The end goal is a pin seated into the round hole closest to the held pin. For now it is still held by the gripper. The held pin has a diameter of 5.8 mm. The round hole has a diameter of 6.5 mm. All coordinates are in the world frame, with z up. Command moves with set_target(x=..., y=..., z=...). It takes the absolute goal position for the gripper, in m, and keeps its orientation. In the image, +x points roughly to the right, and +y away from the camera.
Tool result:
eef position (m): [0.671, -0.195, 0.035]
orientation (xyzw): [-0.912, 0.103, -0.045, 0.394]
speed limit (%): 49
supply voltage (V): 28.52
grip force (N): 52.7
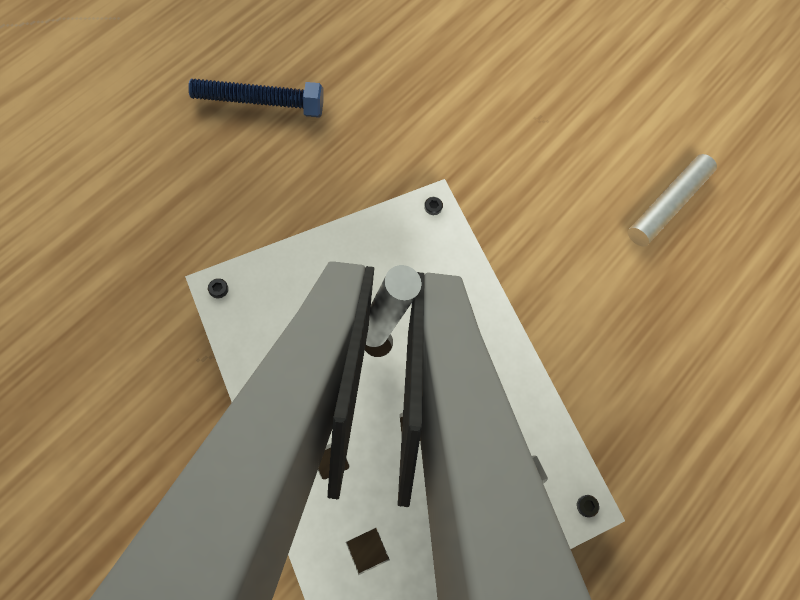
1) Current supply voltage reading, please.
28.52 V
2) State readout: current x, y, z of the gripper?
[0.671, -0.195, 0.035]
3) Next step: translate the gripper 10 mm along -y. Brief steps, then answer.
Now at [0.671, -0.195, 0.035]
Move by [0.000, -0.010, 0.000]
x: 0.671 + 0.000 = 0.671
y: -0.195 - 0.010 = -0.205
z: 0.035 + 0.000 = 0.035
Answer: set_target(x=0.671, y=-0.205, z=0.035)
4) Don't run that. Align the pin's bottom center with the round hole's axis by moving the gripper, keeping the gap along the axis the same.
set_target(x=0.672, y=-0.195, z=0.035)
